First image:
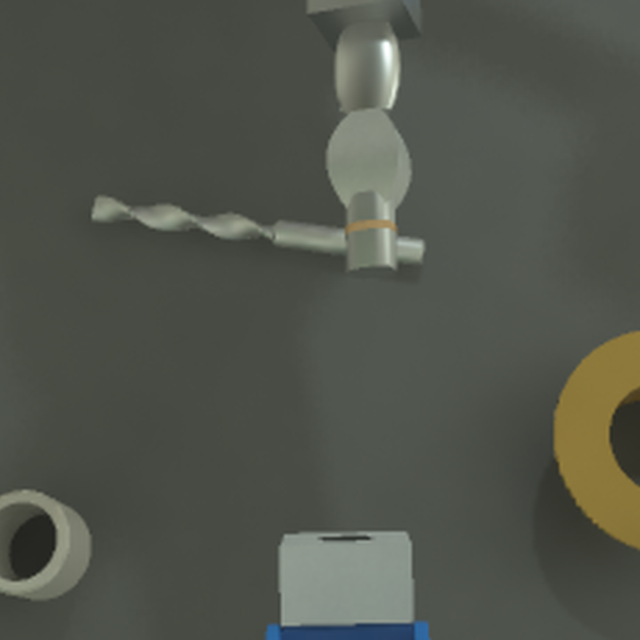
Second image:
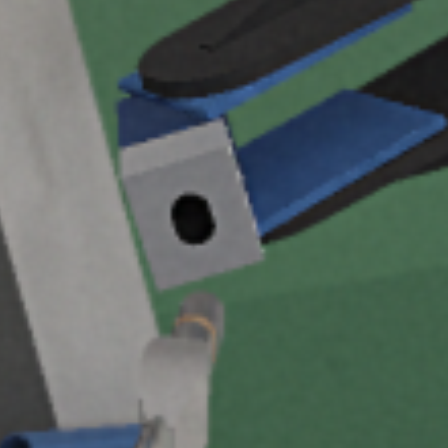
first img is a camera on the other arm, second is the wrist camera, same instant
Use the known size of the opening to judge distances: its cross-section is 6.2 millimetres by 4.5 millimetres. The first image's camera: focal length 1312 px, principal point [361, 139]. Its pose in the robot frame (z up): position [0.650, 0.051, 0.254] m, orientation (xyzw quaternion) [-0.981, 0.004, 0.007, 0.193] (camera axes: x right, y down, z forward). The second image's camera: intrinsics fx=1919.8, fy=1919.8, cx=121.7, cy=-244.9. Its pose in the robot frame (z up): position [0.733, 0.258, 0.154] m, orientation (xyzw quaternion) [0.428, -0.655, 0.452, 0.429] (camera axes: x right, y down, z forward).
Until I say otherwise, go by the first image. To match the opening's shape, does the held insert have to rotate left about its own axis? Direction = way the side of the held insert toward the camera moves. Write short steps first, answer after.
Across its tip, its midline runs from [347, 275] to [396, 269]
Matched to the opening, that would run from [346, 272] to [397, 271]
So it's rolled about 18° left
=> No

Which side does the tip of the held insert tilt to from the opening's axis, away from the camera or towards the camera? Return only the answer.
Towards

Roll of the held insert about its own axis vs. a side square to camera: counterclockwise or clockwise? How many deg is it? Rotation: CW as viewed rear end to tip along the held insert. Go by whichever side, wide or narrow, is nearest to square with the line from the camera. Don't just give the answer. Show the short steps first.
Across its tip, its midline runs from [347, 275] to [396, 269]
Square to the camera, that would run from [346, 272] to [397, 271]
So it's rolled about 16° clockwise
=> 16° clockwise

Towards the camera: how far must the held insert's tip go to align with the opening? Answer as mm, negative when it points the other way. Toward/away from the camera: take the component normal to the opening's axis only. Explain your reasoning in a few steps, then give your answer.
The first image: tip at [371, 272], opening at [345, 538]
The second image: tip at [203, 317], opening at [192, 219]
Let g be the gap along the axis, d the offset away from the first image's camera, and s the offset to the right in the first image
s ≈ 3.5 mm
In the first image it looks 29.2 mm out along the axis: 0.99 g + 0.11 d = 29.2
In the second image it looks -0.3 mm across the axis (right is positive): -0.99 d - 0.14 s = -0.3
Solving: g = 29.5 mm, d = -0.2 mm
=> -0.2

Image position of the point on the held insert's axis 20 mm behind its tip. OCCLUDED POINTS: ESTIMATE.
[368, 116]

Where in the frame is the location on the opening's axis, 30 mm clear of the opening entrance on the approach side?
[340, 267]

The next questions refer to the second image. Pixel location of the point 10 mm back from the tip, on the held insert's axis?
[182, 376]

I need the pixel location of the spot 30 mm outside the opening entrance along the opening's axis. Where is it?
[212, 354]

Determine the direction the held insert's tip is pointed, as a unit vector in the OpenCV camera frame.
[0.22, -0.25, 0.94]

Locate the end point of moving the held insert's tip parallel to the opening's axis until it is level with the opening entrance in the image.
[185, 189]

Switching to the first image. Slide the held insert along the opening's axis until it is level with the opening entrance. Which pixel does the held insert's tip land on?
[377, 537]
